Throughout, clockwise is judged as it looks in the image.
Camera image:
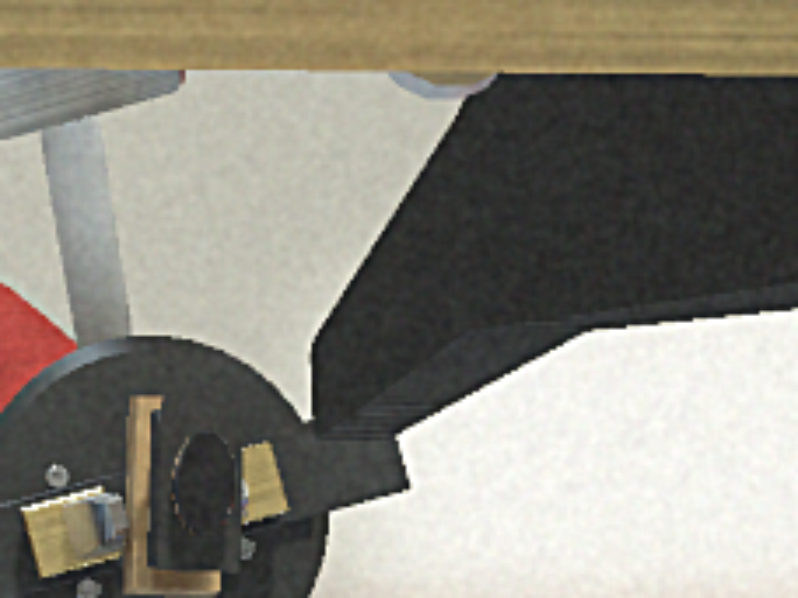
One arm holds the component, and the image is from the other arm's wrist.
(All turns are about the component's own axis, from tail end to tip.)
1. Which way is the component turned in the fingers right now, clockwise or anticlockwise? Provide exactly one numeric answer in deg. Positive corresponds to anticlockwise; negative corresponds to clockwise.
-17
